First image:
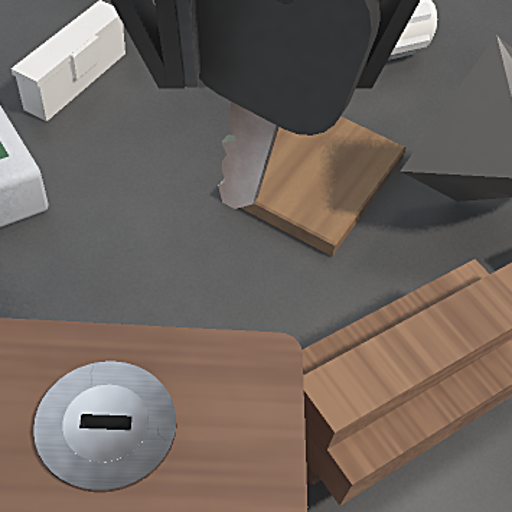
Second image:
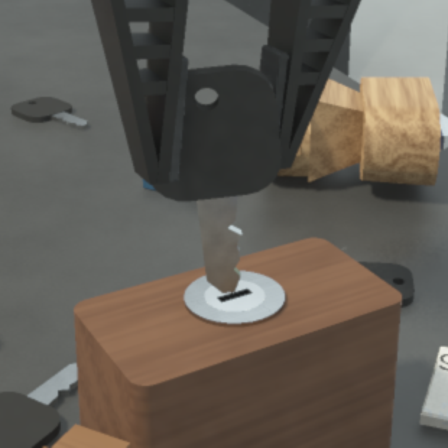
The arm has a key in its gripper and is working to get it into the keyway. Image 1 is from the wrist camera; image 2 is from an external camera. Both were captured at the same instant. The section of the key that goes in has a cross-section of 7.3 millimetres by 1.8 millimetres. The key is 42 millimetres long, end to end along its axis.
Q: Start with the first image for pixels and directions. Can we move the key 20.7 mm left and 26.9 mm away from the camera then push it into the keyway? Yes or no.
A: No. That move goes the wrong way. Tilt the key's upper end 6 deg left, pivoting on its tip. Roll it 27 deg counterclockwise, as seen from its upper end. Shift the key 20.7 mm left and 26.9 mm towards the camera. Then slide it straight in.

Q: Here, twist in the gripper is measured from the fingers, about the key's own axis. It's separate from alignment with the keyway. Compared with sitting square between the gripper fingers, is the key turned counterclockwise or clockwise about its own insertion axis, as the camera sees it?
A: Clockwise

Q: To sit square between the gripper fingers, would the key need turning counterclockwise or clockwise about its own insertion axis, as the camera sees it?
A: Counterclockwise
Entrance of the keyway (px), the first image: (105, 422)
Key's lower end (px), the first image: (231, 202)
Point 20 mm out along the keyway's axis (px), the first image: (92, 360)
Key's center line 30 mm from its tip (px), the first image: (273, 39)
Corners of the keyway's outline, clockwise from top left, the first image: (81, 413), (132, 416), (130, 430), (79, 428)
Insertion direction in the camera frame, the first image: [-0.10, 0.53, 0.84]
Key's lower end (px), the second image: (228, 290)
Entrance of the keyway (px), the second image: (234, 295)
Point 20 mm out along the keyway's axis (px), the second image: (235, 213)
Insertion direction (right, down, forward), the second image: [-0.03, 0.94, 0.34]
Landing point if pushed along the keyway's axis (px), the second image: (227, 389)
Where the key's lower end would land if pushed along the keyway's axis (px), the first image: (224, 281)

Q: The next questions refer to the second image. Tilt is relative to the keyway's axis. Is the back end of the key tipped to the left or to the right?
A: left

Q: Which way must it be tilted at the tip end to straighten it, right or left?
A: left
